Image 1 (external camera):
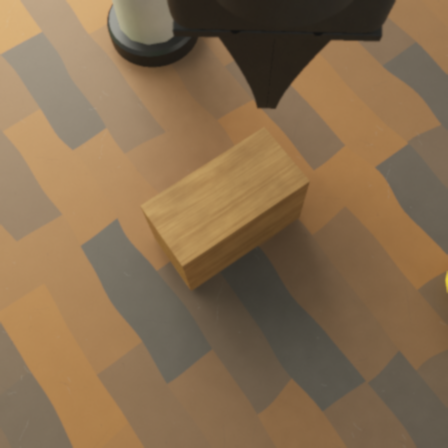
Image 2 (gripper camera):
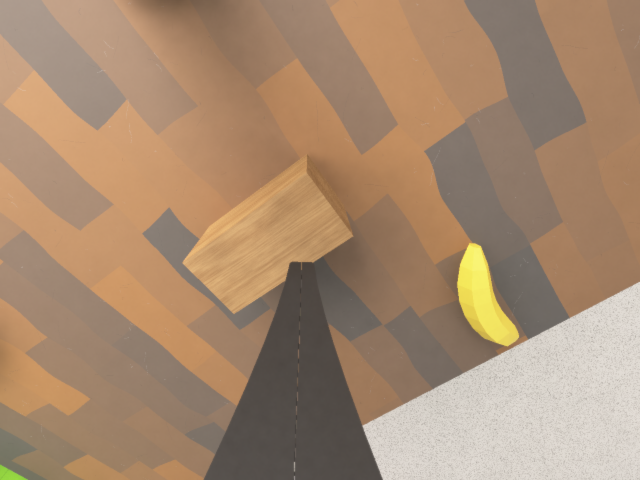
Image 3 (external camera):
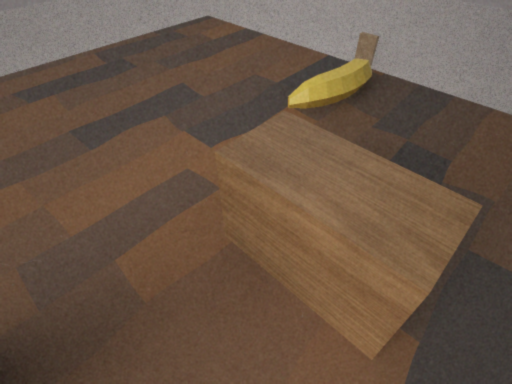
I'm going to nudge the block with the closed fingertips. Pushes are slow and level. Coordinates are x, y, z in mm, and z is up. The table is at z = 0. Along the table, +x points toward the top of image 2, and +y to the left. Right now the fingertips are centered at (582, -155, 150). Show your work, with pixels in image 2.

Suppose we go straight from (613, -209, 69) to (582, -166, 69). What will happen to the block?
Center of mass: (272, 230)
Path: (381, 167) to (318, 210)
The line of the push goes through the center of mass.
That leaves almost no lever to turn it.
Answer: It slides along with almost no turn.
